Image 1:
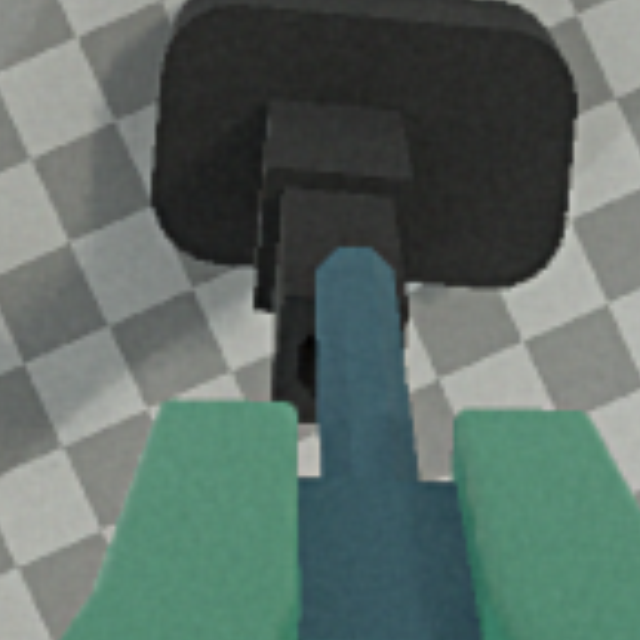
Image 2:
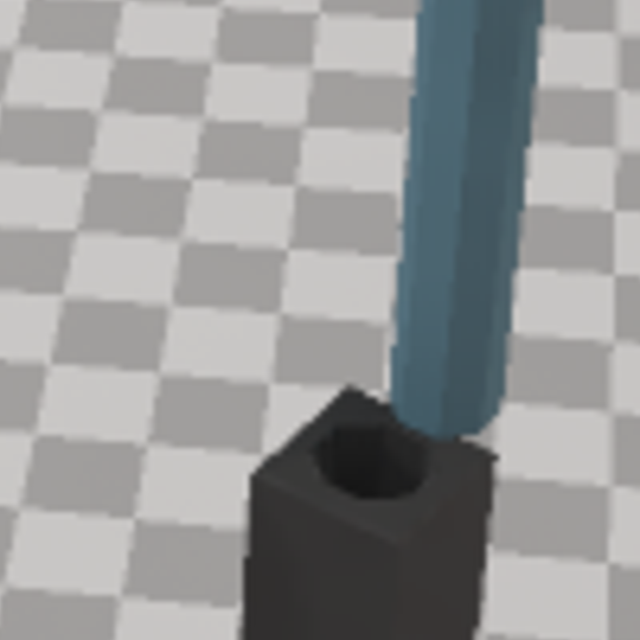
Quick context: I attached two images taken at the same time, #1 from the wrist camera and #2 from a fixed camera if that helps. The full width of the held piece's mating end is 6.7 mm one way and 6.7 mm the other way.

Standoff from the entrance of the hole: 0.2 mm
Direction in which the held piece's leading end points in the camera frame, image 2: [0.06, 0.76, 0.64]
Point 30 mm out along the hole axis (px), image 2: x=407, y=67
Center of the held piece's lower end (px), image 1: x=354, y=285
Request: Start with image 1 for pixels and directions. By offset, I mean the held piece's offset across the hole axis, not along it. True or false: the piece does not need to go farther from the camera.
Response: False
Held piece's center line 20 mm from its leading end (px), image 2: x=467, y=152
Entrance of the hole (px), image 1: x=340, y=364
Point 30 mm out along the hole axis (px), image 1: x=347, y=494
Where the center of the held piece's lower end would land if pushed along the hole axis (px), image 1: x=354, y=284
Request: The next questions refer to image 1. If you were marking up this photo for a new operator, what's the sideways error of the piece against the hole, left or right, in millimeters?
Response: Right, 1.8 mm
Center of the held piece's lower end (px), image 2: x=445, y=402
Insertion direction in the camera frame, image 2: [0.05, 0.77, 0.64]
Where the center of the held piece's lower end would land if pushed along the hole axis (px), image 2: x=444, y=404
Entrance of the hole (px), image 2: x=374, y=459
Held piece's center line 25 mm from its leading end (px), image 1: x=361, y=384
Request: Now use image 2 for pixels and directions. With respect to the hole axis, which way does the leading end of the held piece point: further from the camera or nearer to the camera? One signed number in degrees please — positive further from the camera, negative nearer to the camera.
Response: 1
